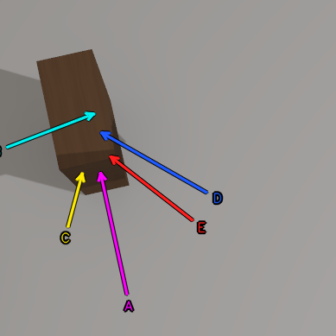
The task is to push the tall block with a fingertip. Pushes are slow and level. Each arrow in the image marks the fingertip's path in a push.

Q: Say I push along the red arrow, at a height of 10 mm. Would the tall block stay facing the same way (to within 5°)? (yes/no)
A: no
